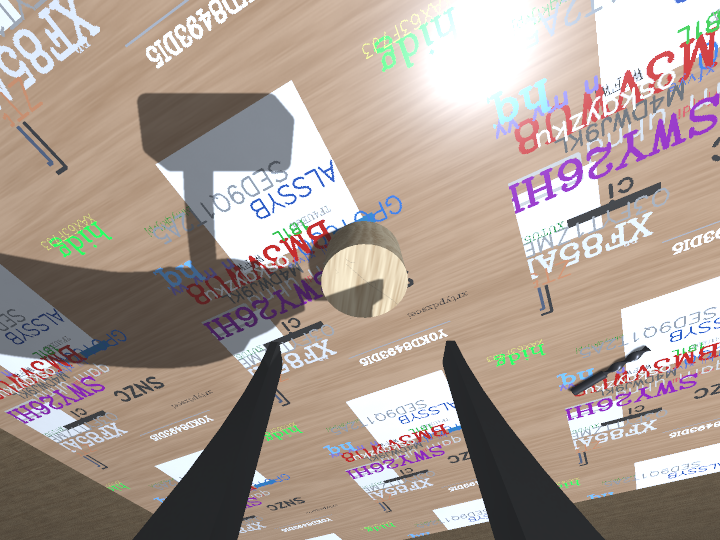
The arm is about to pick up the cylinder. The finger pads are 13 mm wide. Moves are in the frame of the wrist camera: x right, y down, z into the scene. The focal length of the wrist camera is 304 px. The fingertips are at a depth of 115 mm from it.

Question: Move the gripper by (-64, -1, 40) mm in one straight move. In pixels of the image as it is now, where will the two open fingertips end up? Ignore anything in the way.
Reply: (176, 329) and (297, 328)

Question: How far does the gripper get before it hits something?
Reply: All the way

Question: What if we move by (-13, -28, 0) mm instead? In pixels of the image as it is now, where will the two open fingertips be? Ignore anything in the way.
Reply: (247, 279) and (411, 278)

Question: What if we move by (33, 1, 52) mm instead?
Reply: (365, 328) and (478, 327)

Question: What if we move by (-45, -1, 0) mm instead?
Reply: (163, 350) and (327, 349)

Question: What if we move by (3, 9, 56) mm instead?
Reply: (312, 340) and (422, 339)
